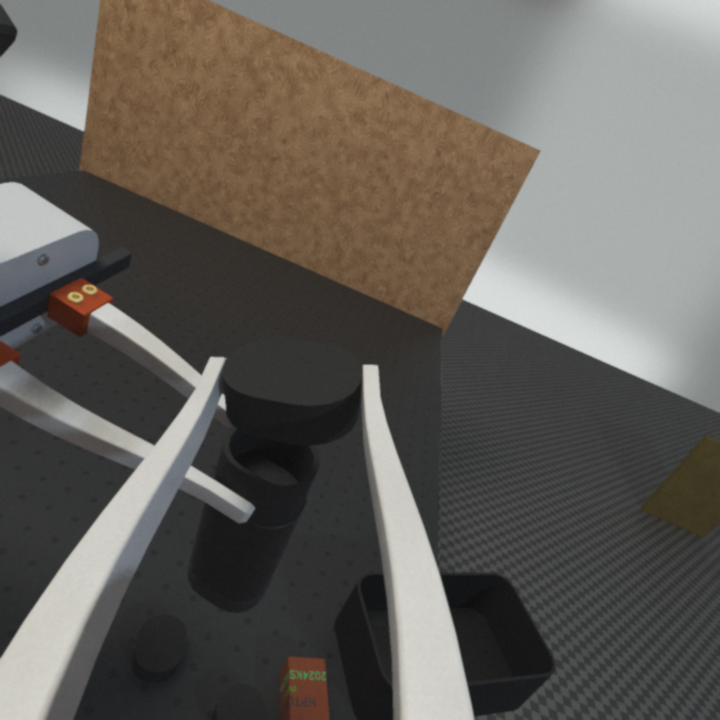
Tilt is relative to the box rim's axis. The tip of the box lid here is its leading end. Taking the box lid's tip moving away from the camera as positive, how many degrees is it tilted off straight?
-4°
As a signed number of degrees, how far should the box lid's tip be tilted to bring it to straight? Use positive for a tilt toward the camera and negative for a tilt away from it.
-4°
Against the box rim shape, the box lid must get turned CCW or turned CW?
CW
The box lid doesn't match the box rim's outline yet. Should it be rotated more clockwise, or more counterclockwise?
It should be rotated more clockwise.
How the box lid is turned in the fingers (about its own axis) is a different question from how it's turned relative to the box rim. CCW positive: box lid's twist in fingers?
-13°
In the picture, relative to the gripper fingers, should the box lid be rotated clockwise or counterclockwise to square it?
It should be rotated counterclockwise.
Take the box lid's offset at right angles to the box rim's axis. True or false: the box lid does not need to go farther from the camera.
False
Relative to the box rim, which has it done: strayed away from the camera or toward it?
toward
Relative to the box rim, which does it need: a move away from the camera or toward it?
away
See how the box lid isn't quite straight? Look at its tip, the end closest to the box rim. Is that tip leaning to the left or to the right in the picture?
Right
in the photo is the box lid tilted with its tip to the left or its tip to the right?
right
